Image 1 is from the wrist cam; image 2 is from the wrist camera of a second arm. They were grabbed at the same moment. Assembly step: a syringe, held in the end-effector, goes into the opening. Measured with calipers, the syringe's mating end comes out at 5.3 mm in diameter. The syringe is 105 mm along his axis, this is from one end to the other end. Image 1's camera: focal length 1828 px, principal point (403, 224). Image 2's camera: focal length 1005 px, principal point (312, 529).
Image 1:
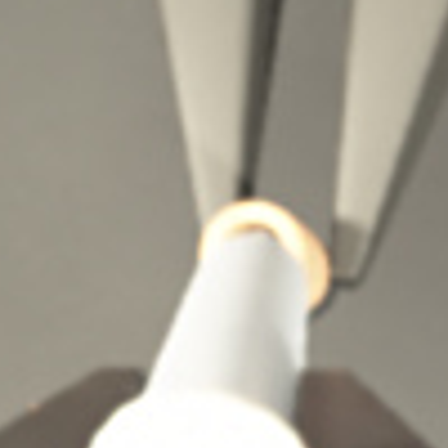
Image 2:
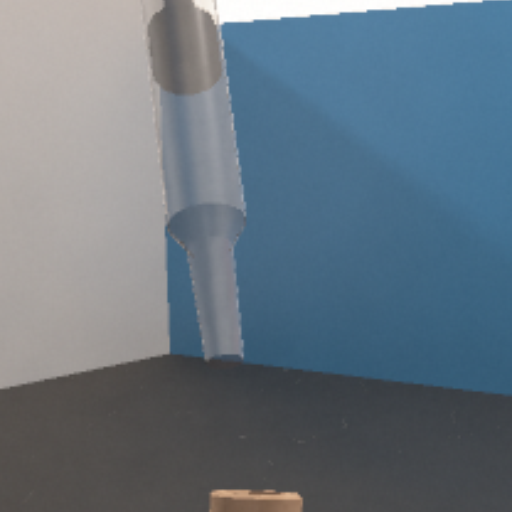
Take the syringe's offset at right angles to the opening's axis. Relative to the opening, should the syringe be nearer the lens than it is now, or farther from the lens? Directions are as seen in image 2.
Nearer
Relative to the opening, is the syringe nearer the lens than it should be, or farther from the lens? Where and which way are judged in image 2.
Farther
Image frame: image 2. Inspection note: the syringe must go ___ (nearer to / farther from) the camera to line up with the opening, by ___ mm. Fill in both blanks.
Nearer to, 2.2 mm
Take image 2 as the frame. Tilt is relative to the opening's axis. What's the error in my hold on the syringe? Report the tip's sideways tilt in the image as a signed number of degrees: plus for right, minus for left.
9.1°
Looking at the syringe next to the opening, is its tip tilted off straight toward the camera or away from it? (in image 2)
Its tip is tilted off toward the camera.
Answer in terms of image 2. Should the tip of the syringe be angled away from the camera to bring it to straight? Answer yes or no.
yes
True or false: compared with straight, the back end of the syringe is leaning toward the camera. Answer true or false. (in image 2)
false
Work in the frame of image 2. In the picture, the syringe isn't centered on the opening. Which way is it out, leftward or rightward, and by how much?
Leftward, 4.1 mm
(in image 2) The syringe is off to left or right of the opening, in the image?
Left
